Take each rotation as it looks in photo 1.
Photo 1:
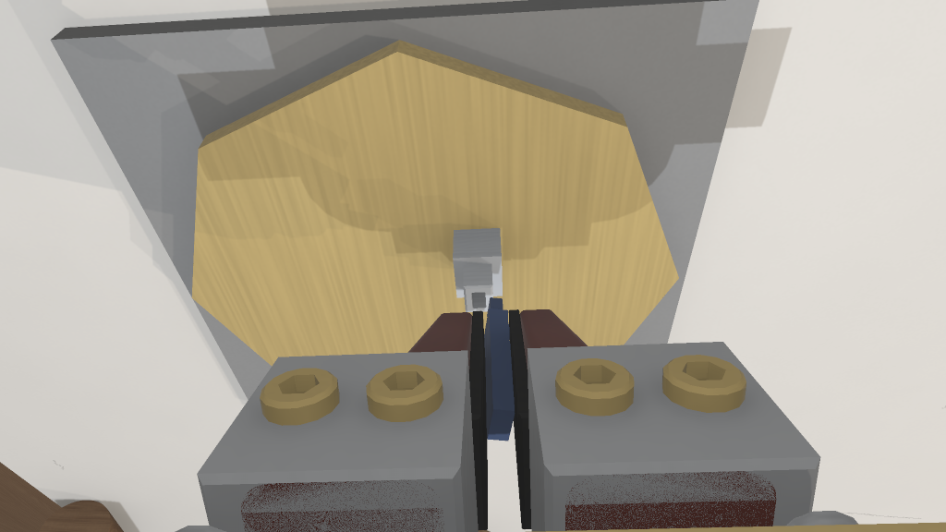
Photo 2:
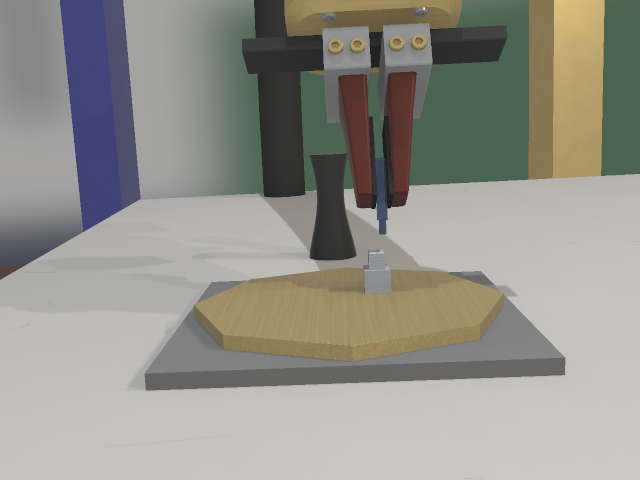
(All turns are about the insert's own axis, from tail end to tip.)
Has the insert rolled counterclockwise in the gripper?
No
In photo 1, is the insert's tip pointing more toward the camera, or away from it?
Away
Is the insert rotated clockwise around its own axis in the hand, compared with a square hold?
Yes
